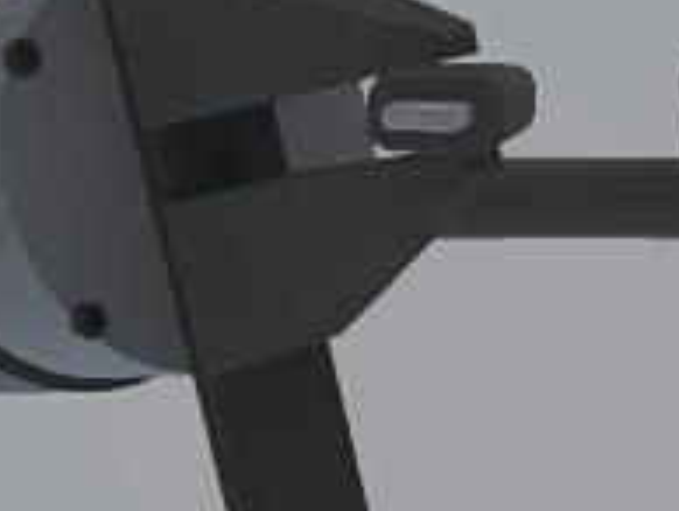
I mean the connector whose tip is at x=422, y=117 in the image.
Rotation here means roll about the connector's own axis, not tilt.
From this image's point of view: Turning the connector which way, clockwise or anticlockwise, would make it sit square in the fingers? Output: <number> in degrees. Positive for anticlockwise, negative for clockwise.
+13.7

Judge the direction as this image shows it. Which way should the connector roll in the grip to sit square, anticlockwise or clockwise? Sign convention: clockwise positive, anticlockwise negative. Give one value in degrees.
-13.7

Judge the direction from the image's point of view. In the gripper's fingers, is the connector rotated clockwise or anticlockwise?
clockwise

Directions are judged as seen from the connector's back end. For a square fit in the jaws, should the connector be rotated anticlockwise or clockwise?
clockwise
